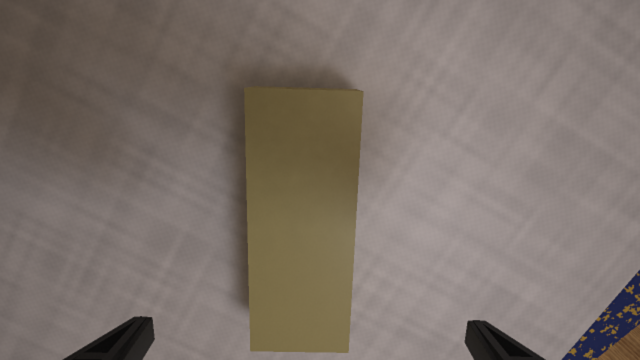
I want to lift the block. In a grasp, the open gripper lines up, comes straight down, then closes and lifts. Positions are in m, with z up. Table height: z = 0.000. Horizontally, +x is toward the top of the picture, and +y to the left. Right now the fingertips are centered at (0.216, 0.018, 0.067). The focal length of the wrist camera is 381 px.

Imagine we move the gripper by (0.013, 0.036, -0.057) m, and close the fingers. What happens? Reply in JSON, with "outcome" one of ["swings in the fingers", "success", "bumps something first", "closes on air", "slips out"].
{"outcome": "bumps something first"}

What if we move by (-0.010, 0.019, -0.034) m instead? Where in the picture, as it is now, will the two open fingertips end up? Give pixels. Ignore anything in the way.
(143, 294) and (378, 297)
